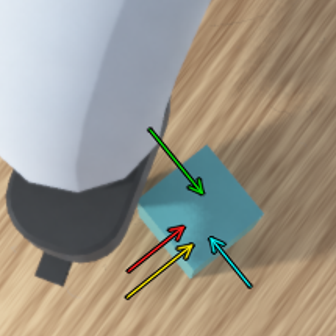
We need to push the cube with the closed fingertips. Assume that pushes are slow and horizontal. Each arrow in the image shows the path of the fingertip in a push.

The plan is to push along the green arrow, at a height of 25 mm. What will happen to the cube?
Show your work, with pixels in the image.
The push goes from [150, 129] to [202, 193].
In the image, it goes mostly down.
The center of mass is at [198, 215].
The push's line passes right of the center of mass.
Pushing down, right of the center of mass, turns it clockwise.
Answer: It slides, and turns clockwise by about 10° (seen from above).
